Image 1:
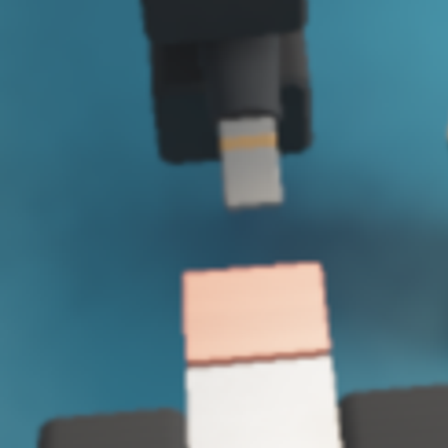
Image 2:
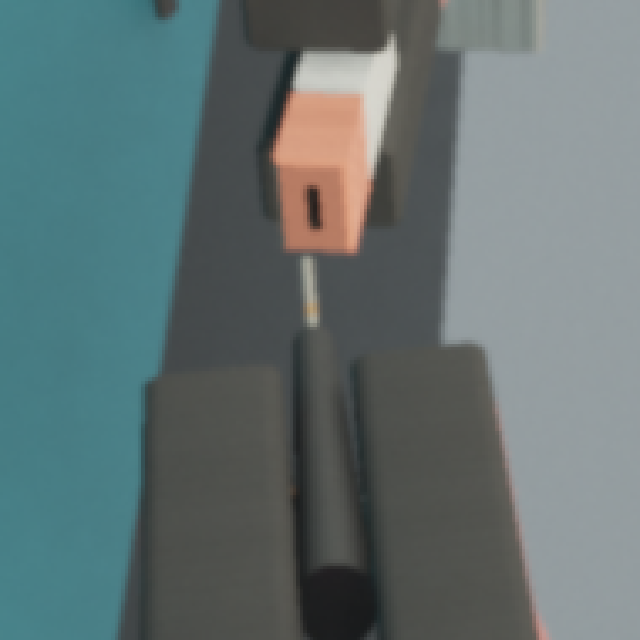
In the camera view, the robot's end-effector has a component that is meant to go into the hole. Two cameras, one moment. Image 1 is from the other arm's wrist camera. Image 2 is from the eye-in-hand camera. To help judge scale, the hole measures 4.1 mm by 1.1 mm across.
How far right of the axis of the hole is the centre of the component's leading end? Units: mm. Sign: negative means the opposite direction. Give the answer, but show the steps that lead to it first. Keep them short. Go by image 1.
Tip at (253, 206), hole at (254, 297)
Gap along the axis ≈ 7.8 mm
Pushed straight in, it lands at (259, 285)
Its miss has a component of 6.0 px right
Scale that way ≈ 16.37 px/mm
Offset = 6.0 / 16.37 = 0.4 mm
Final answer: 0.4
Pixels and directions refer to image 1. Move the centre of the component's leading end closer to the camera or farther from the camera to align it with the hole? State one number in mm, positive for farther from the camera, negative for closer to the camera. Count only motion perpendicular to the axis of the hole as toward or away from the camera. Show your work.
Image 1: tip at (253, 206), hole at (254, 297)
Image 2: tip at (308, 277), hole at (313, 208)
Let g be the gap along the axis, d the offset away from image 1's camera, and s the offset to the right in image 1
s ≈ 0.4 mm
In image 1 it looks 5.8 mm out along the axis: 0.65 g - 0.76 d = 5.8
In image 2 it looks 0.8 mm across the axis (right is positive): -0.96 d - 0.26 s = 0.8
Solving: g = 7.8 mm, d = -0.9 mm
Final answer: 0.9
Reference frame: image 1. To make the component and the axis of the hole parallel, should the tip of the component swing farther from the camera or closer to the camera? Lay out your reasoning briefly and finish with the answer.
Tip at (253, 206)
10 mm back along its center line: (242, 89)
If it were straight, that would be at (246, 113)
The difference has a component of 26.3 px closer to the camera
At about 12.04 px/mm, that's 26.3 / 12.04 = 2.2 mm
Its tail end leans asin(2.2 / 10) = 13° that way, so its tip points farther from the camera
Final answer: Closer
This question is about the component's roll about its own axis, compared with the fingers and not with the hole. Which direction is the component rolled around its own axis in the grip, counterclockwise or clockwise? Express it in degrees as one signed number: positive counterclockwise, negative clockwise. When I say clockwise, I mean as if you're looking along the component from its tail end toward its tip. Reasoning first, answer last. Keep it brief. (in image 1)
Across its tip, its midline runs from (225, 208) to (281, 203)
Square in the fingers, that would run from (225, 208) to (281, 203)
So it's rolled about 0°
Final answer: 0
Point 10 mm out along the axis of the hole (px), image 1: (247, 196)
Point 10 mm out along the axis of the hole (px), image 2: (289, 303)
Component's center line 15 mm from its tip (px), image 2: (322, 440)
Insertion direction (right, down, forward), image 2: [0.09, -0.55, 0.83]
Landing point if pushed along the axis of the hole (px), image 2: (326, 204)
